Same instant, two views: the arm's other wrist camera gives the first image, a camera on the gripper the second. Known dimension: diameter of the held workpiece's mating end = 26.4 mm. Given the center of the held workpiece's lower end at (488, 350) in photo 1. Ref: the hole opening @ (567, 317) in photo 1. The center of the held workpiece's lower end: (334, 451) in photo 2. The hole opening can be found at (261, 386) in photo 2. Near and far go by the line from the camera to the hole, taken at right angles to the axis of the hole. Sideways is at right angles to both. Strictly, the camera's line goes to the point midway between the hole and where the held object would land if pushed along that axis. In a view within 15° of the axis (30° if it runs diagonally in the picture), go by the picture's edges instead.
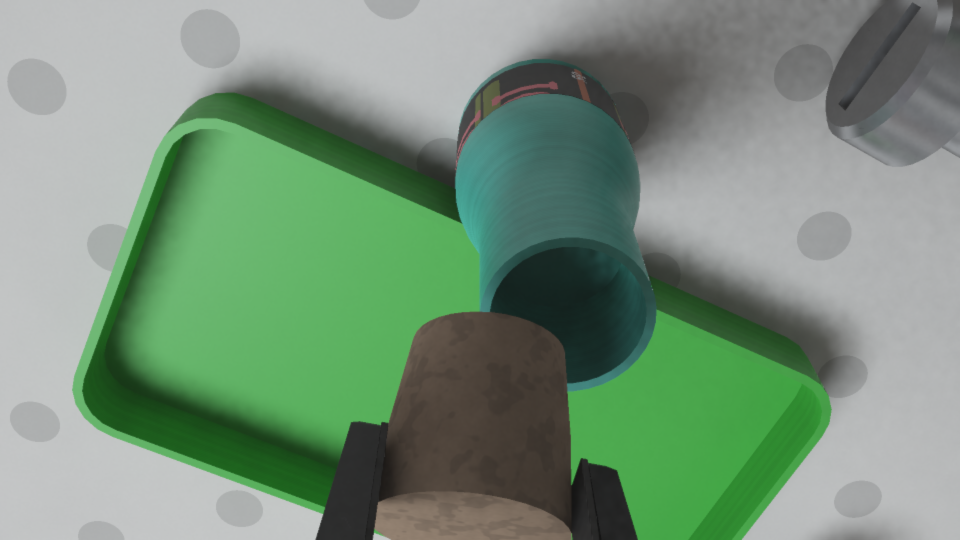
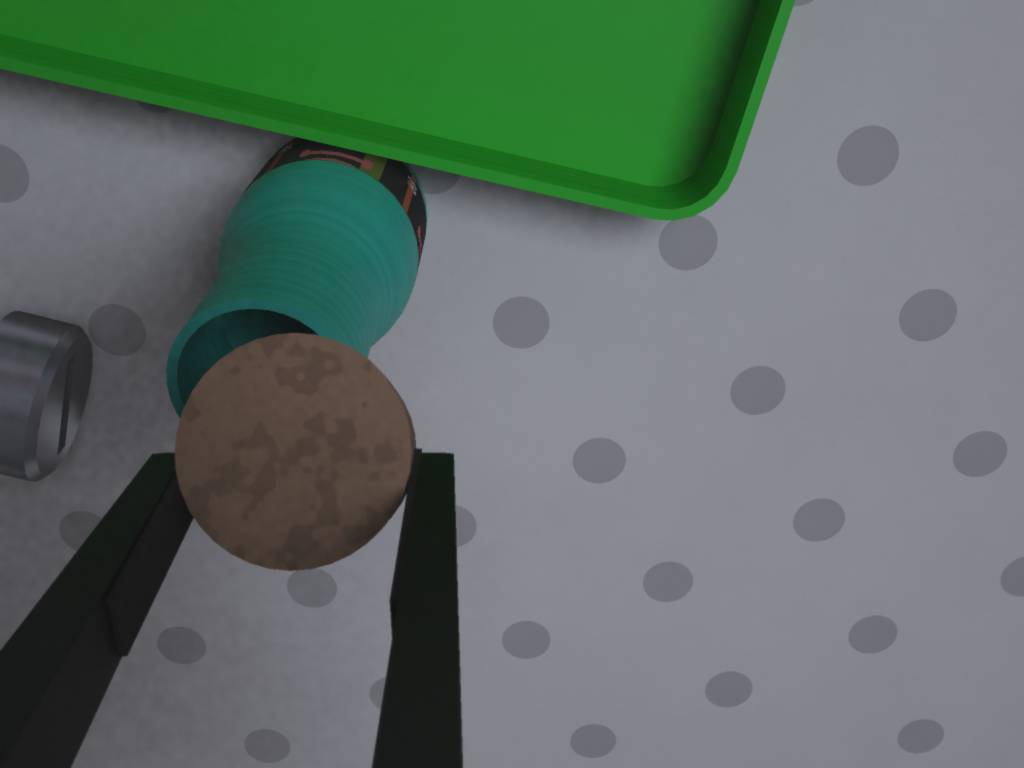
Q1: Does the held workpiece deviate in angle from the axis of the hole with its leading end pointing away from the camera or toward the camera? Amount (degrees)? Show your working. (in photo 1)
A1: Leading end at (488, 350)
20 mm back along its center line: (475, 475)
If it were straight, that would be at (489, 429)
The difference has a component of 57.6 px away from the camera
At about 5.91 px/mm, that's 57.6 / 5.91 = 9.7 mm
Its back end leans asin(9.7 / 20) = 29° that way, so its leading end points toward the camera
Answer: 29° toward
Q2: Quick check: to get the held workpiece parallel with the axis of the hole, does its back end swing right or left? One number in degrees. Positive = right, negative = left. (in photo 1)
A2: 9
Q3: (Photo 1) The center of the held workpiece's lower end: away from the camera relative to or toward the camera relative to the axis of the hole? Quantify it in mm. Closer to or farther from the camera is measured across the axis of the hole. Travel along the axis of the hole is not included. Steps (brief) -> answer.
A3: Photo 1: leading end at (488, 350), hole at (567, 317)
Photo 2: leading end at (334, 451), hole at (261, 386)
Let g be the gap along the axis, d the offset away from photo 1's camera, and s the offset to the right in photo 1
s ≈ -13.1 mm
In photo 1 it looks 3.1 mm out along the axis: 0.5 g + 0.86 d + 0.07 s = 3.1
In photo 2 it looks 4.3 mm out along the axis: 0.5 g - 0.6 d + 0.62 s = 4.3
Solving: g = 17.9 mm, d = -5.8 mm
Answer: 5.8 mm toward
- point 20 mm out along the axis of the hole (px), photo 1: (578, 382)
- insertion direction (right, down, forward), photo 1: [0.00, -0.45, 0.89]
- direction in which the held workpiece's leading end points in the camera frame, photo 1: [0.10, -0.84, 0.54]
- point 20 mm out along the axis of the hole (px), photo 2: (231, 450)
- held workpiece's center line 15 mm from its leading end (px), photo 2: (314, 451)
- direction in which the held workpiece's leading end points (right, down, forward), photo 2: [0.01, 0.07, 1.00]
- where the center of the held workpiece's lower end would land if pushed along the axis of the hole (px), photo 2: (351, 393)
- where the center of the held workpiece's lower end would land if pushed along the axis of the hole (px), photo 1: (487, 294)
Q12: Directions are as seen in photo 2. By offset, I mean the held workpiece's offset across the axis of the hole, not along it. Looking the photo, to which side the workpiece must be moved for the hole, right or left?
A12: Left
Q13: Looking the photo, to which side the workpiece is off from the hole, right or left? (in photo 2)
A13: Right
